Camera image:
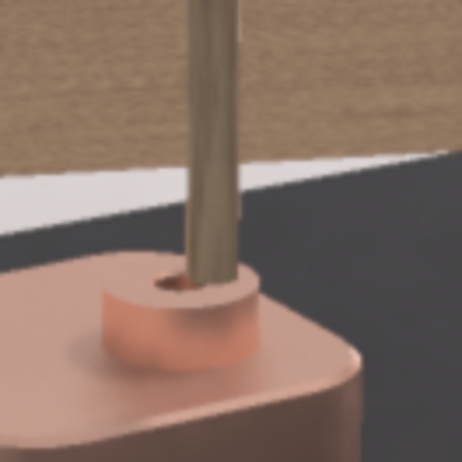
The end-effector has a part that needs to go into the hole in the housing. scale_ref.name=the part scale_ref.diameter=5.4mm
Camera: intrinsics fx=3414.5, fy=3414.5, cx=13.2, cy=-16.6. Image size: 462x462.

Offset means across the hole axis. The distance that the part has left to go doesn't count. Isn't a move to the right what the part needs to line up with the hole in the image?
No

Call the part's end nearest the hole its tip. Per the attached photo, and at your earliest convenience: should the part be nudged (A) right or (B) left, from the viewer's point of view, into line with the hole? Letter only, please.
B

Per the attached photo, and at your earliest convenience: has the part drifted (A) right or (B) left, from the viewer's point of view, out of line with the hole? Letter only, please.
A

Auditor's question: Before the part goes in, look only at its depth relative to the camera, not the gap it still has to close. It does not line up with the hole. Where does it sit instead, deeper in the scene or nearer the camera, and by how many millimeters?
Nearer the camera, 18.4 mm

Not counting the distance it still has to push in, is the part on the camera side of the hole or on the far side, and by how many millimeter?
On the camera side, 18.4 mm.

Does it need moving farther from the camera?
Yes.
